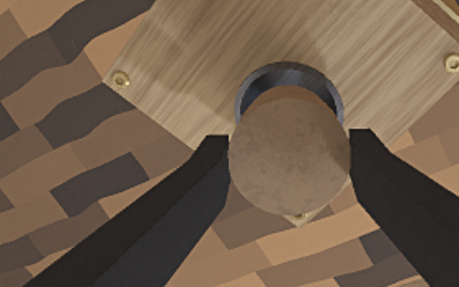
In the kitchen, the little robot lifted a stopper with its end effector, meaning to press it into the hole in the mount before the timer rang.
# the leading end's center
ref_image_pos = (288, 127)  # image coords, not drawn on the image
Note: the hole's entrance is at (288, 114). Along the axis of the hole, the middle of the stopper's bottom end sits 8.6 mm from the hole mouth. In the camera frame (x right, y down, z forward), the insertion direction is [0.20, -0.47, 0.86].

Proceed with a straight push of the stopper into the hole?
No. Swing the stopper's tail end 4.8 deg to the left and 12.8 deg further from the camera, pivoting on its leading end. Move the stopper 1.1 mm to the left. Then slide it straight in.
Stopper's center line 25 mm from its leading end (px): (289, 153)
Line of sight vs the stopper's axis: 16.2 deg
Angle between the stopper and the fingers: 0.0 deg
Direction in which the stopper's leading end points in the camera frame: [0.07, -0.29, 0.95]
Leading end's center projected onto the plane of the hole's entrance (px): (291, 115)
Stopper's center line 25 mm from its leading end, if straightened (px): (276, 169)
